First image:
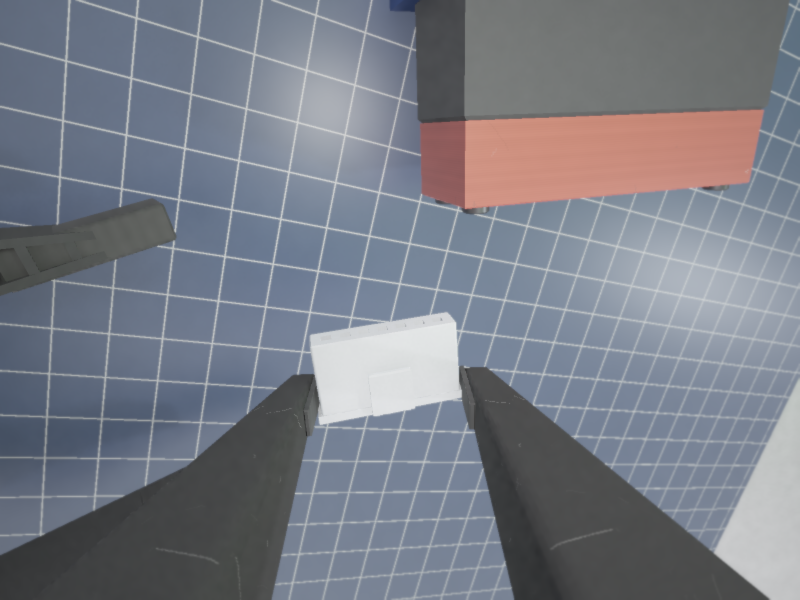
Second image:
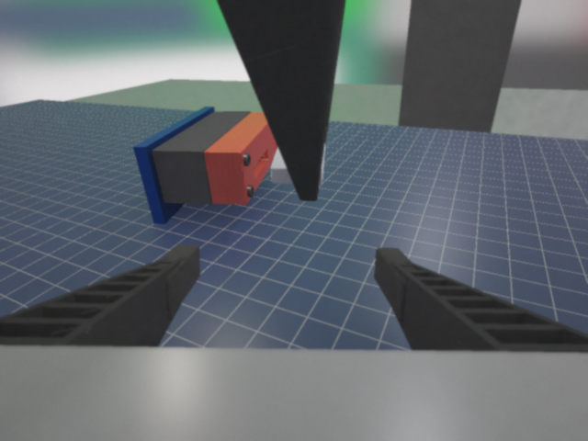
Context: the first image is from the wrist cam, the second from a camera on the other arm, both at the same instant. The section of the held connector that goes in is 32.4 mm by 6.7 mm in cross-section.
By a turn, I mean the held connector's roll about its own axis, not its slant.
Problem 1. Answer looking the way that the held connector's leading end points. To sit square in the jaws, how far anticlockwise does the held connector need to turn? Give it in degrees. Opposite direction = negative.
10
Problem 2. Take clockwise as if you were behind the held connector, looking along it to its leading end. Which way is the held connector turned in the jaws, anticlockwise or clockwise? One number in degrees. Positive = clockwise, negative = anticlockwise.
10
